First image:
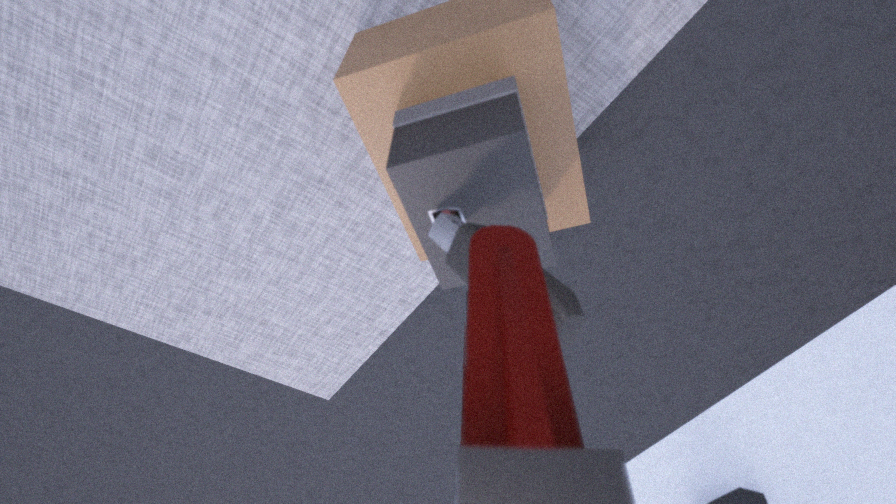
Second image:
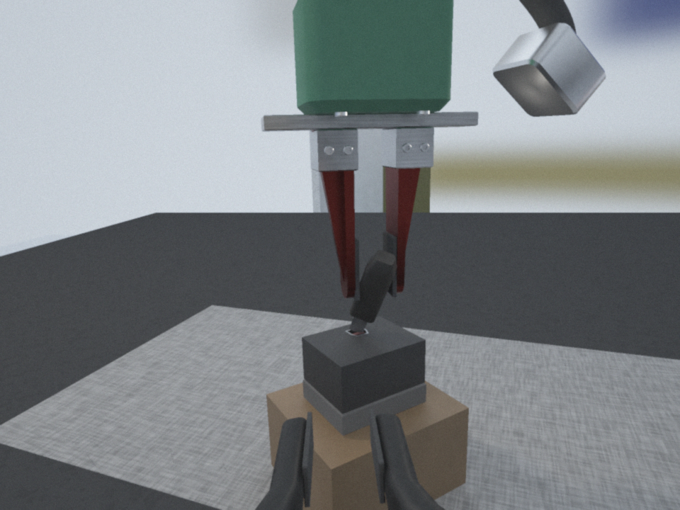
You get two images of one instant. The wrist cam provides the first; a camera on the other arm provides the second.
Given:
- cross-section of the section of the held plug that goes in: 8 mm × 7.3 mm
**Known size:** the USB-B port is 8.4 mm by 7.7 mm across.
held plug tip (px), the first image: (443, 225)
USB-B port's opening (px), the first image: (448, 220)
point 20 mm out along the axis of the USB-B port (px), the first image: (447, 268)
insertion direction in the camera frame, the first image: [0.02, -0.66, 0.75]
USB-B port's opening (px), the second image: (357, 331)
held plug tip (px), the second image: (357, 326)
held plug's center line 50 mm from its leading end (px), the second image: (384, 259)
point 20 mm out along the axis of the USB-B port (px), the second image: (357, 294)
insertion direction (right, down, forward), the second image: [0.03, 0.97, 0.24]
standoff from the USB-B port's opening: 2 mm
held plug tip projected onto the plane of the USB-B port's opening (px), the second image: (357, 330)
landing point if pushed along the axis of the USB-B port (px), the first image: (443, 220)

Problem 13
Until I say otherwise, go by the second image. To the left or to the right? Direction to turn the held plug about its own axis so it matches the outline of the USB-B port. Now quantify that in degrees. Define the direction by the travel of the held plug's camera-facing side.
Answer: left, 44°

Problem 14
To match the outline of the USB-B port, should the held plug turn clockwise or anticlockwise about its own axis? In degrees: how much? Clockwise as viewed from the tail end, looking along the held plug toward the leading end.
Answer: clockwise, 44°

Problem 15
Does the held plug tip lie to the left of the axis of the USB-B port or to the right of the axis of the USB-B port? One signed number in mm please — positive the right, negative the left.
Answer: 0

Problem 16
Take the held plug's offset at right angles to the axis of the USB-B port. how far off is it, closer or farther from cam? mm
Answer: farther, 1 mm

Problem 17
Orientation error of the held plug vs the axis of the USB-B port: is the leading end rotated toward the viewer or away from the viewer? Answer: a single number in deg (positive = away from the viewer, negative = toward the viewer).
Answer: 31

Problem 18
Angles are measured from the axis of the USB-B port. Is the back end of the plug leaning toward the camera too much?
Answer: Yes

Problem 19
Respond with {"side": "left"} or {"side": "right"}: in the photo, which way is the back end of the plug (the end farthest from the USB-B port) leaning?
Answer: {"side": "right"}

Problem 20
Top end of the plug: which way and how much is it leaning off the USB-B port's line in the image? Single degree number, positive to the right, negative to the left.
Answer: 14°
